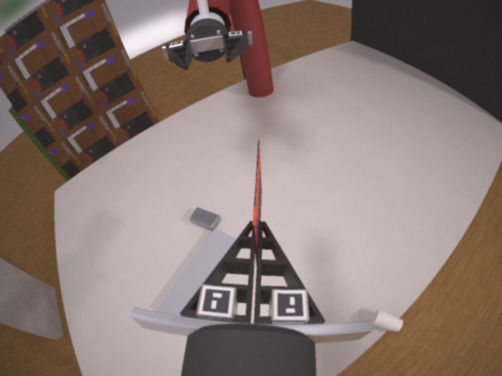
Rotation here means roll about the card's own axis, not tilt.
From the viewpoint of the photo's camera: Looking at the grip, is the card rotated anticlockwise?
yes

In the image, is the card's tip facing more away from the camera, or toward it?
away

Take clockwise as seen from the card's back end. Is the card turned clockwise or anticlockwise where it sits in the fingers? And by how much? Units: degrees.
anticlockwise, 4 deg
